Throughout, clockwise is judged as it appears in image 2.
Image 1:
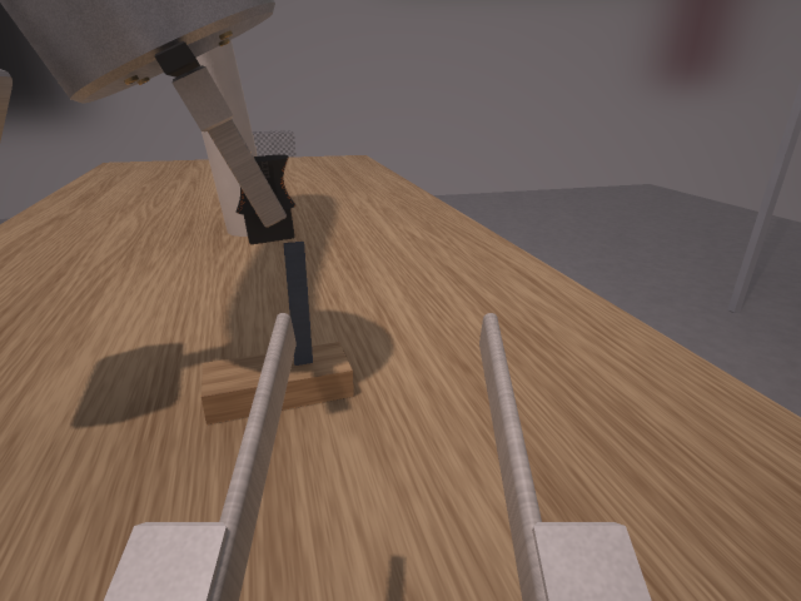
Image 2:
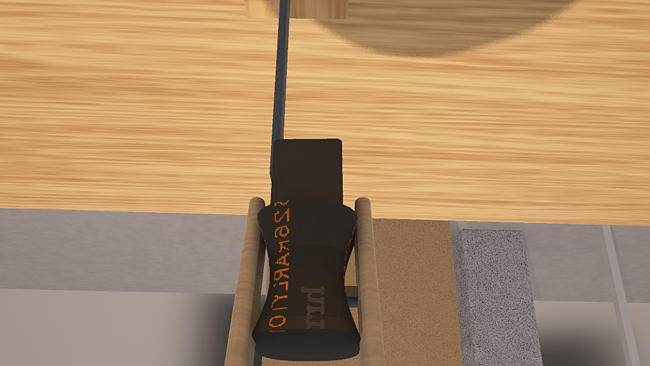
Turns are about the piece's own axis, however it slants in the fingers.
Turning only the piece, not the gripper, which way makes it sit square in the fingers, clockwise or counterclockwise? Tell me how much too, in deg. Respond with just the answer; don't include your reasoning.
Clockwise, 1°
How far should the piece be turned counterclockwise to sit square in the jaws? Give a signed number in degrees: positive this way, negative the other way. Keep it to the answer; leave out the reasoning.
-1
